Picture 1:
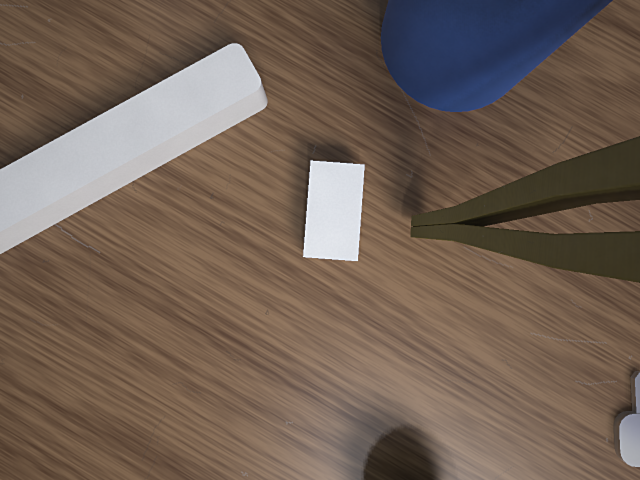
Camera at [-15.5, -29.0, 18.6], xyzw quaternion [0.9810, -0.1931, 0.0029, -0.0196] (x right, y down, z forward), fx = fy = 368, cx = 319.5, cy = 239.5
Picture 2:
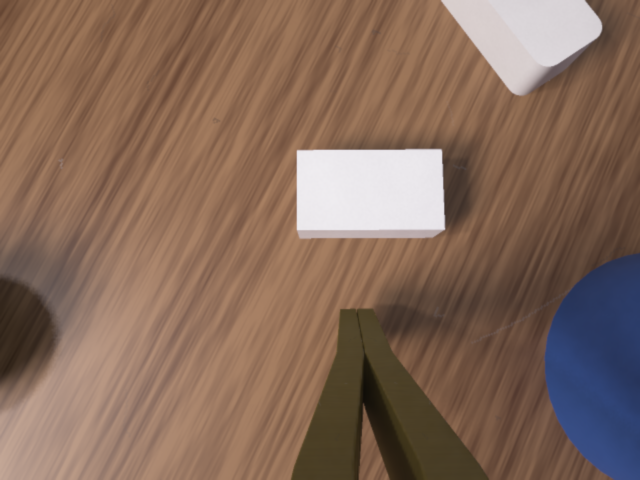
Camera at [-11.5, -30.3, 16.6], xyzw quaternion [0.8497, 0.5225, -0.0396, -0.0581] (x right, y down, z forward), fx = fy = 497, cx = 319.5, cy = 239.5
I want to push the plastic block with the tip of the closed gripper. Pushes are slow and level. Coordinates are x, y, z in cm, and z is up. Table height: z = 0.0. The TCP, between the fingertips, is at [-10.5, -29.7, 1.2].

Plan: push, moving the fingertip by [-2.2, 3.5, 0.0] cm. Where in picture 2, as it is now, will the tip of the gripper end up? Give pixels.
[424, 218]

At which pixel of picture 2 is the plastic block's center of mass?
[367, 195]

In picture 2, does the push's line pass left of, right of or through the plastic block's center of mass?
Right of it

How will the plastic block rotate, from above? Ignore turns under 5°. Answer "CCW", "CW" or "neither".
CCW
